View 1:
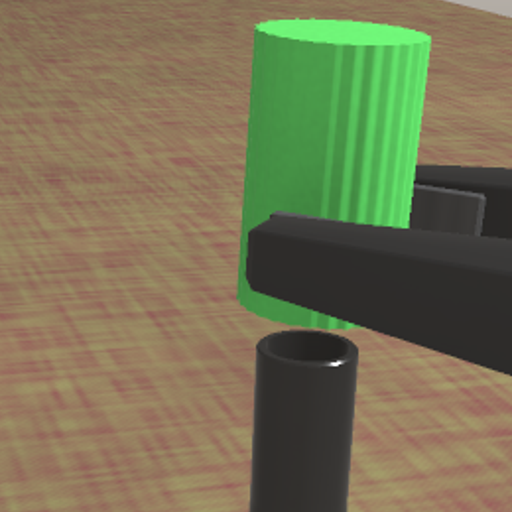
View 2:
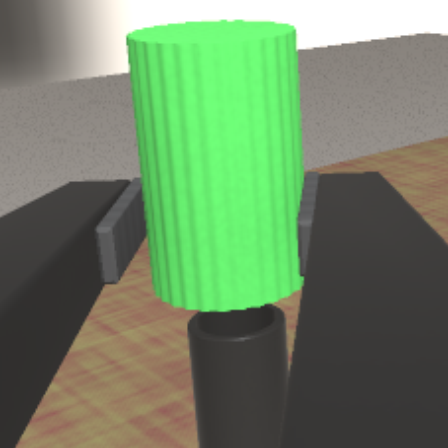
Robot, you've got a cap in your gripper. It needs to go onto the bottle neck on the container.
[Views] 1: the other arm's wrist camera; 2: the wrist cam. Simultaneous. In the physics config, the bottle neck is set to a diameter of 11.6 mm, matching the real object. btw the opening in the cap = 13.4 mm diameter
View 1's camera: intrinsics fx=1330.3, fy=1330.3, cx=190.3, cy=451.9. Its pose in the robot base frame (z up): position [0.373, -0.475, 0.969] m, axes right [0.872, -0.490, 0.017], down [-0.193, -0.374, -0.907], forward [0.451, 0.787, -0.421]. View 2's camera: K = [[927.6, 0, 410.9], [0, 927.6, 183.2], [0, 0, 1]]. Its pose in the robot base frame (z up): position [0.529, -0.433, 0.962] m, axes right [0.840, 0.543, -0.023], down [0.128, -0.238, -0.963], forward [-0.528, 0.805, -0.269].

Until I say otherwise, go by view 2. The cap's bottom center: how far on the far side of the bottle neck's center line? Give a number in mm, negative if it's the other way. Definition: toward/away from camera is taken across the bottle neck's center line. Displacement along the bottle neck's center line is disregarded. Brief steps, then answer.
View 2: bottom at (232, 278), bottle neck at (236, 318)
View 1: bottom at (317, 301), bottle neck at (307, 346)
Let g be the gap along the axis, d the offset away from view 2's camera, and s the offset to the right in view 2
s ≈ -0.1 mm
In view 2 it looks 4.7 mm out along the axis: 0.92 g + 0.39 d = 4.7
In view 1 it looks 0.8 mm across the axis (right is positive): -0.98 d + 0.17 s = 0.8
Solving: g = 5.5 mm, d = -0.8 mm
Answer: -0.8
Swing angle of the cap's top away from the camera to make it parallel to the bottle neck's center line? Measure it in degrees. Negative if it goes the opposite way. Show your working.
Bottom at (232, 278)
20 mm back along its center line: (218, 111)
If it were straight, that would be at (218, 110)
The difference has a component of 1.1 px towards the camera
At about 1.67 px/mm, that's 1.1 / 1.67 = 0.7 mm
Its top leans asin(0.7 / 20) = 2° that way, so its bottom points away from the camera
Answer: 2
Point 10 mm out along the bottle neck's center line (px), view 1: (312, 260)
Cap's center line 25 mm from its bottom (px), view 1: (338, 70)
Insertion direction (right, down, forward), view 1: [-0.02, 0.91, 0.42]
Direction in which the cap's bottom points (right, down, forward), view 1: [-0.05, 0.90, 0.43]
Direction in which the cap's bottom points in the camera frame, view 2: [0.02, 0.95, 0.30]
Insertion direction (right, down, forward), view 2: [0.02, 0.96, 0.27]
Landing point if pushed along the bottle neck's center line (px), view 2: (235, 321)
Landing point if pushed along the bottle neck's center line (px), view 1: (314, 347)
